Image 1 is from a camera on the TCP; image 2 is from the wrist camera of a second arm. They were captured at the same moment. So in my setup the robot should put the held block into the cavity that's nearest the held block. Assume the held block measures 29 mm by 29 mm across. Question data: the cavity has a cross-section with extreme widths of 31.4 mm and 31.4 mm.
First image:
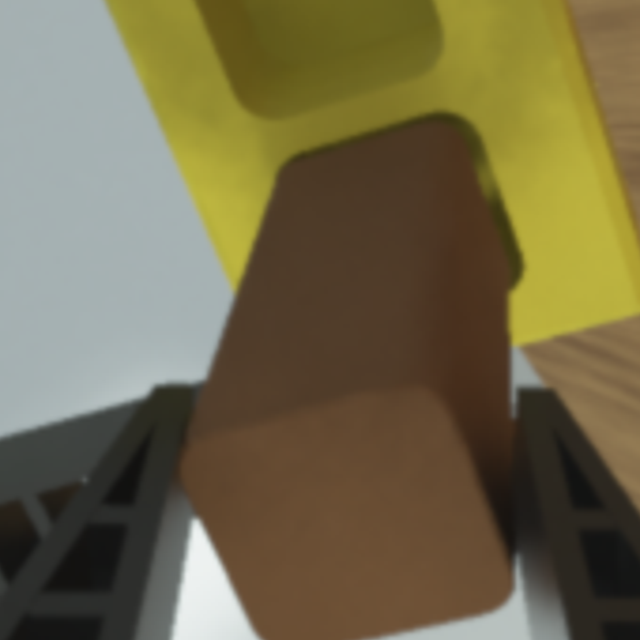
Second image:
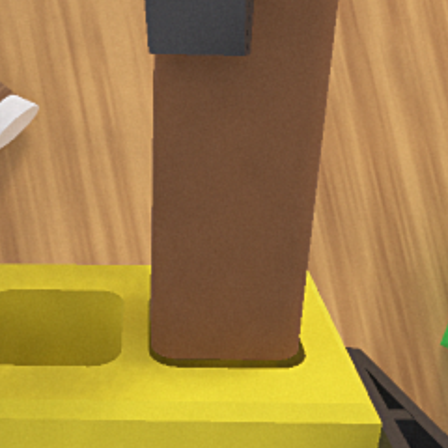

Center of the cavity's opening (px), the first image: (399, 227)
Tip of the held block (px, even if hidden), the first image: (392, 229)
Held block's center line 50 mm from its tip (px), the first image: (363, 421)
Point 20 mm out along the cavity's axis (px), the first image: (391, 292)
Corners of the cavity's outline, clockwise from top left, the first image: (262, 163), (468, 100), (535, 289), (337, 343)
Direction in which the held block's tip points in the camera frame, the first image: [0.10, -0.41, 0.91]
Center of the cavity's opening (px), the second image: (221, 326)
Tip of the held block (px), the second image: (219, 322)
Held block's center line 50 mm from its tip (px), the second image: (233, 83)
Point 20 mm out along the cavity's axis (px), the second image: (227, 240)
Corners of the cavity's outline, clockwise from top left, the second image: (147, 290), (282, 292), (311, 369), (148, 367)
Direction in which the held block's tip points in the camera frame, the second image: [0.00, 0.91, 0.41]
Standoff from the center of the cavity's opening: 1.4 mm
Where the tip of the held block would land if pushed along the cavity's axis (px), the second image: (219, 328)
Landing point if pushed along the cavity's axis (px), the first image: (392, 225)
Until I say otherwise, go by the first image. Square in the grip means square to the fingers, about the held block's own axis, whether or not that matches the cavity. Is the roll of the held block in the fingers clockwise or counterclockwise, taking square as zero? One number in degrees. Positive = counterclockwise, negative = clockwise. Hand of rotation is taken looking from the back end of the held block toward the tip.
20
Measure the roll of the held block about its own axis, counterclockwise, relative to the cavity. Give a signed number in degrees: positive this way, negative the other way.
0
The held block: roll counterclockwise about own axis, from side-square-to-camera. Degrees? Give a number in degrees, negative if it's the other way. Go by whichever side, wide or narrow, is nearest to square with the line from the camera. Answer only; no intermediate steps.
27
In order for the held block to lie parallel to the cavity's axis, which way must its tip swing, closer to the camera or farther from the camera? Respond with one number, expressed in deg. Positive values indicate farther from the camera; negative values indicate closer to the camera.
0
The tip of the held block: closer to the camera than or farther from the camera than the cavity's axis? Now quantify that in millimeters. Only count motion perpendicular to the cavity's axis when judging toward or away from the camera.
Closer, 0.2 mm
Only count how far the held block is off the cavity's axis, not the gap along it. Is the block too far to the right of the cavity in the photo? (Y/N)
N
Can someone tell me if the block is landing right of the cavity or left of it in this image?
It's landing left of it.
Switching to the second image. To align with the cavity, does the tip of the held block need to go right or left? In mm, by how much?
Right, 0.6 mm
